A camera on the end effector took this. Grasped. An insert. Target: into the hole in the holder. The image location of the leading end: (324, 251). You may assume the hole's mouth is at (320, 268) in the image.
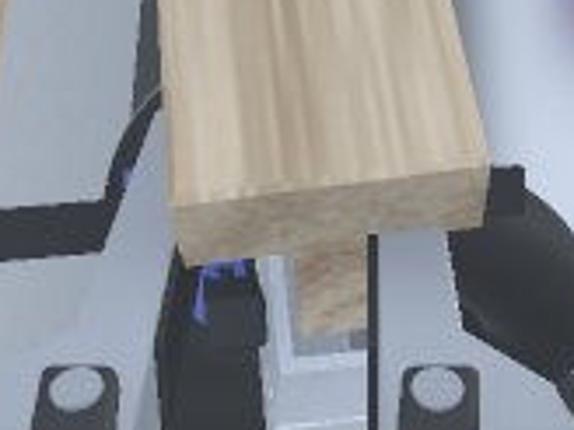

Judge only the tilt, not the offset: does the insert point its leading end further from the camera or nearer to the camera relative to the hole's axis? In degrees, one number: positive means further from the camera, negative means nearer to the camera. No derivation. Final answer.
1
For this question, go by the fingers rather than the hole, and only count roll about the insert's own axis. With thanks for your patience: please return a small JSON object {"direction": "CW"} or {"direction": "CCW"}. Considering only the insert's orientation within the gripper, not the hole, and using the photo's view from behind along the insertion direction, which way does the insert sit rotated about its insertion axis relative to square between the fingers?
{"direction": "CCW"}
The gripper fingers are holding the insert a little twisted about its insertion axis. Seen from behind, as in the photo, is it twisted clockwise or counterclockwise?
Counterclockwise
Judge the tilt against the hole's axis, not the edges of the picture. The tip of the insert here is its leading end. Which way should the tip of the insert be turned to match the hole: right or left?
Left
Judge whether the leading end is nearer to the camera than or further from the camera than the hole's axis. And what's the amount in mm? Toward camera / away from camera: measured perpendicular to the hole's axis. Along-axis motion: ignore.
Nearer, 0.7 mm
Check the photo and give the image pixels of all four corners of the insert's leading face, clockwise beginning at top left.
(283, 181), (344, 173), (368, 328), (301, 337)
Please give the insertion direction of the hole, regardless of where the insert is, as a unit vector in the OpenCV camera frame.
[-0.09, 0.66, 0.75]
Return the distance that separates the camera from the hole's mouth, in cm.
18.1 cm
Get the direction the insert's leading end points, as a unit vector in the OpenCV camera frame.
[0.00, 0.66, 0.75]
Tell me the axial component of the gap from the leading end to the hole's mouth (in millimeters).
6.8 mm
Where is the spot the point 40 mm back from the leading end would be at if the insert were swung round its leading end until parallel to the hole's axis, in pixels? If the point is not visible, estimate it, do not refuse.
(348, 92)
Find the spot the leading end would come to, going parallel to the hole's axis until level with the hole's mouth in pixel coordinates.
(320, 273)
